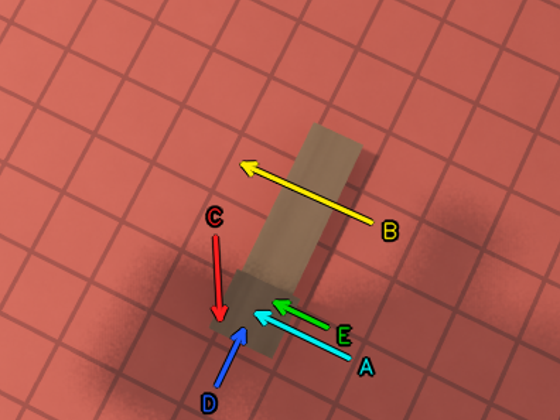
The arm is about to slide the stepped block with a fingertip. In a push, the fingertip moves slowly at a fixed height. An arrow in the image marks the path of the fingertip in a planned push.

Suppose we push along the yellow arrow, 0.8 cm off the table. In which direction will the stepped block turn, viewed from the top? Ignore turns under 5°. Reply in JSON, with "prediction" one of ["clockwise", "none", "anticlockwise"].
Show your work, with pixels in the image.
The push goes from (371, 222) to (243, 164).
In the image, it goes mostly left.
The center of mass is at (274, 266).
The push's line passes above the center of mass.
Pushing left, above the center of mass, turns it counterclockwise.
Answer: {"prediction": "anticlockwise"}
